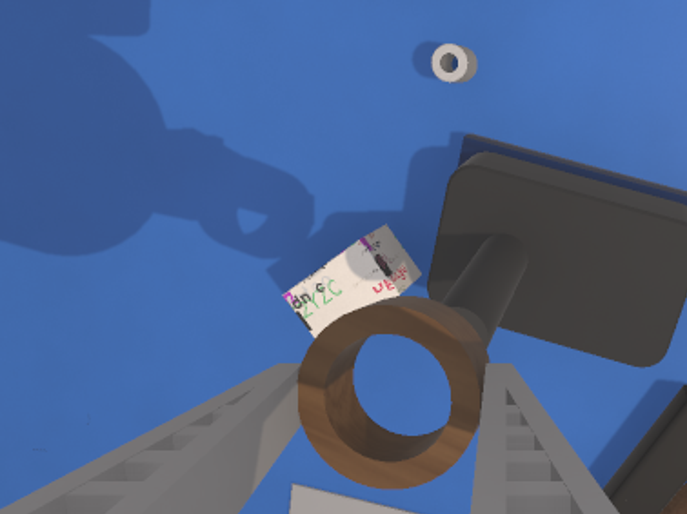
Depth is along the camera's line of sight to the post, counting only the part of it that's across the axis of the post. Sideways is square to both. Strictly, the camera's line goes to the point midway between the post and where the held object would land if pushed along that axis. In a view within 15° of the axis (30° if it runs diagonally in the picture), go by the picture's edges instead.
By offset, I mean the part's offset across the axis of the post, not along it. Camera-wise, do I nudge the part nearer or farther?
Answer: farther
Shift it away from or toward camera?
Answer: Away
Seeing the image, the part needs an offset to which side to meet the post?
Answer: The right
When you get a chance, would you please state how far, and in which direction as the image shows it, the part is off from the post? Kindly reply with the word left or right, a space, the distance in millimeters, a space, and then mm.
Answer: left 3.7 mm
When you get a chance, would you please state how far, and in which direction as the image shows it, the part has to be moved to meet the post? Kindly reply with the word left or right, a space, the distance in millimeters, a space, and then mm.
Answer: right 3.7 mm
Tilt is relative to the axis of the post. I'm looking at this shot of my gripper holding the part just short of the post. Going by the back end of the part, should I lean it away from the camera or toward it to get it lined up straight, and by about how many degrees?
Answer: Away from the camera, 15°
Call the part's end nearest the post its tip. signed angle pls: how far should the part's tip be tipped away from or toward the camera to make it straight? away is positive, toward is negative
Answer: -15°
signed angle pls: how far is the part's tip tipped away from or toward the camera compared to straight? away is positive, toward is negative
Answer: +15°
